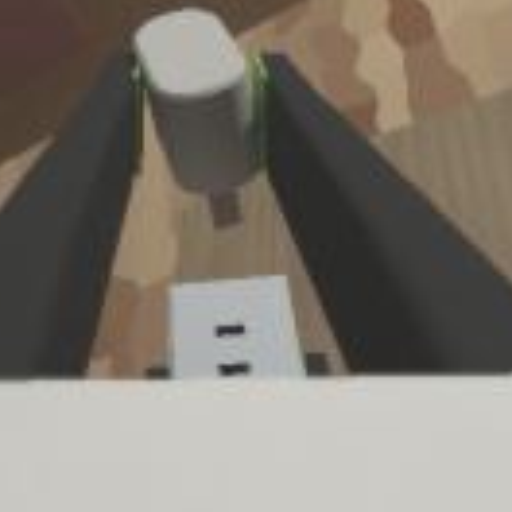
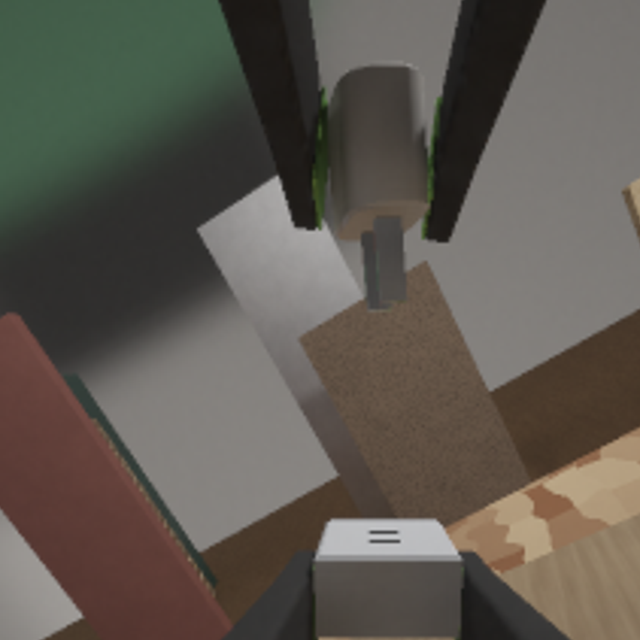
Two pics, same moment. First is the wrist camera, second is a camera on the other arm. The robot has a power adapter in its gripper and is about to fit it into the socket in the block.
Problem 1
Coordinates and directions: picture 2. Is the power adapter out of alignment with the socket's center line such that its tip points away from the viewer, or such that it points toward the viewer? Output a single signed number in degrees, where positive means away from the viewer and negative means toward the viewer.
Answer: 0
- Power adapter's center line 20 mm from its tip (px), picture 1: [205, 139]
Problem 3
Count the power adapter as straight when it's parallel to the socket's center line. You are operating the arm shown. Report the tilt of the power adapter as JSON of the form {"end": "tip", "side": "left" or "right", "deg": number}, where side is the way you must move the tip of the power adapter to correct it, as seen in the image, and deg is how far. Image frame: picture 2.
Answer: {"end": "tip", "side": "left", "deg": 5}
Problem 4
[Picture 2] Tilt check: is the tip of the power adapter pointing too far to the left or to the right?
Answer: right
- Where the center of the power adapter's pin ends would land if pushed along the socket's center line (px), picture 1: [234, 364]
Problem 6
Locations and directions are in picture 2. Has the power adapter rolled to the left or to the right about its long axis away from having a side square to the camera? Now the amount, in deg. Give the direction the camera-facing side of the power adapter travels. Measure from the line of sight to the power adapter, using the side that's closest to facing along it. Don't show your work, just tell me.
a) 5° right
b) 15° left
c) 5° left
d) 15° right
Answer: d
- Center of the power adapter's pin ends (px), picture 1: [220, 207]
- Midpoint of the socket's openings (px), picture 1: [232, 349]
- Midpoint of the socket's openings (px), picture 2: [384, 536]
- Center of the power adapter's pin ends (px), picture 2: [386, 307]
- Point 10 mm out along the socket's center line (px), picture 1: [230, 325]
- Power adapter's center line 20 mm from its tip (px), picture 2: [379, 213]
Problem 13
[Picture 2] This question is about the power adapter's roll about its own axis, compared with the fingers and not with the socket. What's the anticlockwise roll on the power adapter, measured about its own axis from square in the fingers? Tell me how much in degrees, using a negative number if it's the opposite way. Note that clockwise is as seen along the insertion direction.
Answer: 14
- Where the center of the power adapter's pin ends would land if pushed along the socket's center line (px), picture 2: [384, 540]
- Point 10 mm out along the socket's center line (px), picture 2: [384, 499]
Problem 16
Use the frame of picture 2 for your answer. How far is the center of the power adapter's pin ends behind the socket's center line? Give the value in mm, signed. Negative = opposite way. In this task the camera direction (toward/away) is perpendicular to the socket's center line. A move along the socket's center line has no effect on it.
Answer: -5
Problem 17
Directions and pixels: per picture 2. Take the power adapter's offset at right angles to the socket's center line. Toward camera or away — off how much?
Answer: 5 mm toward the camera.
